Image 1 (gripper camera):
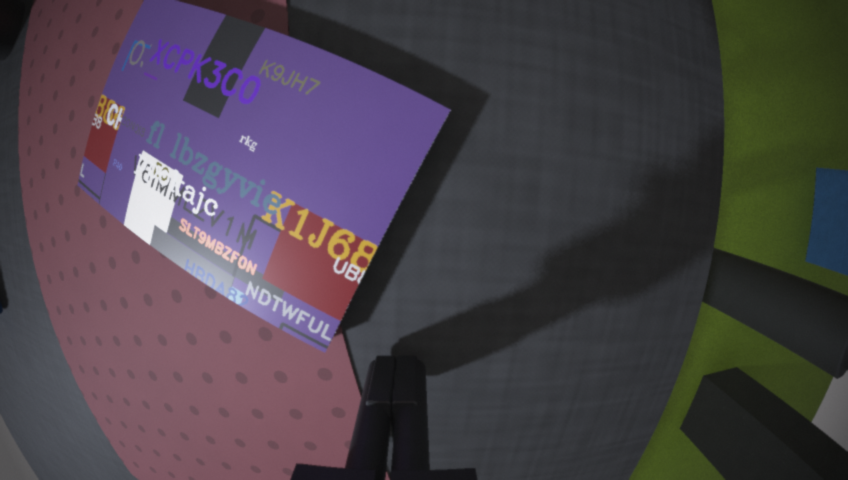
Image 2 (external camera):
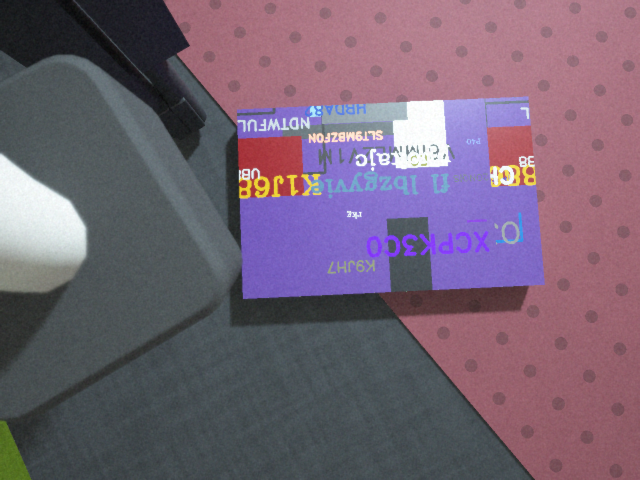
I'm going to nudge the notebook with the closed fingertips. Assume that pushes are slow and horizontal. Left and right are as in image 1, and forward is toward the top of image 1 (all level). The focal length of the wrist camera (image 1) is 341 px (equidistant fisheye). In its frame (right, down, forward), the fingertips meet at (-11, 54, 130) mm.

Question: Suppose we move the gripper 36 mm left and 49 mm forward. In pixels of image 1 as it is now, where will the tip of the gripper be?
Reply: (298, 257)

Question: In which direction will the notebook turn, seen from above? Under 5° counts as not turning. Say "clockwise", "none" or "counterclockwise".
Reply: none
